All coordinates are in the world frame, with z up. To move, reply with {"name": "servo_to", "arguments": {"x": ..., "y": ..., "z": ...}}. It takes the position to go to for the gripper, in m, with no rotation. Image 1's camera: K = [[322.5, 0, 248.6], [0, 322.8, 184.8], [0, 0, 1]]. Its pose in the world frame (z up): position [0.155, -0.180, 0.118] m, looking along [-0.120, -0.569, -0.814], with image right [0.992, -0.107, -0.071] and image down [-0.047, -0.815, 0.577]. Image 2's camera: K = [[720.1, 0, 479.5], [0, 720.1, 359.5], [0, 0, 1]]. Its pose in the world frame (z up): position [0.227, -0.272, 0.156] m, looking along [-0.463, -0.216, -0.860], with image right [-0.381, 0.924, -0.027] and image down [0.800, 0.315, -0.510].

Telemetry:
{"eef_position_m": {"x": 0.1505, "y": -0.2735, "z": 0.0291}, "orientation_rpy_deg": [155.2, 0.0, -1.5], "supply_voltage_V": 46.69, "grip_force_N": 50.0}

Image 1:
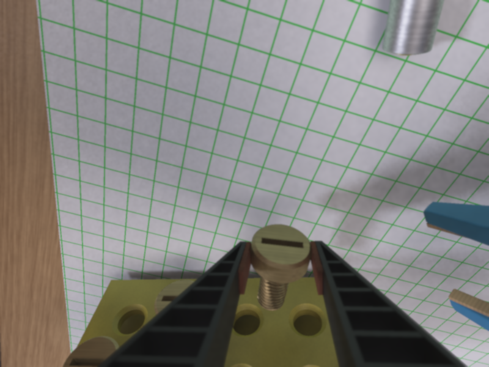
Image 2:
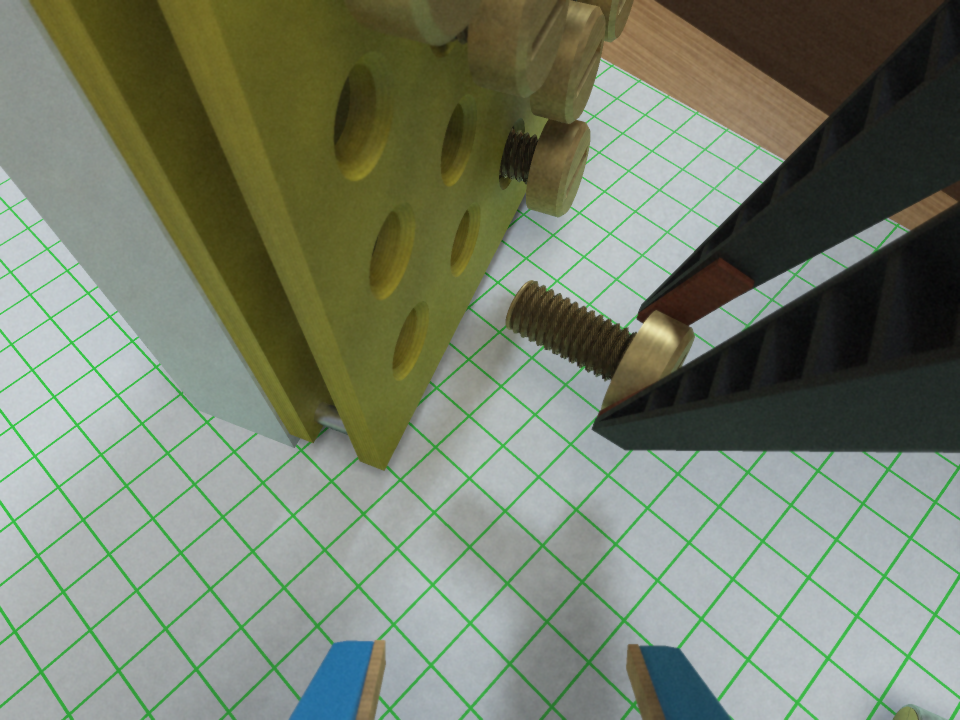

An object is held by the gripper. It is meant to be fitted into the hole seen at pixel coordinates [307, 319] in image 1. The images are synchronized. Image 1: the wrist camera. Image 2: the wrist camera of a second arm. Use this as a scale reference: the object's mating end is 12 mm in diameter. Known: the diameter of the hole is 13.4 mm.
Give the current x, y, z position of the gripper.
{"x": 0.1505, "y": -0.2735, "z": 0.0291}
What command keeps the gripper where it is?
{"name": "servo_to", "arguments": {"x": 0.1505, "y": -0.2735, "z": 0.0291}}
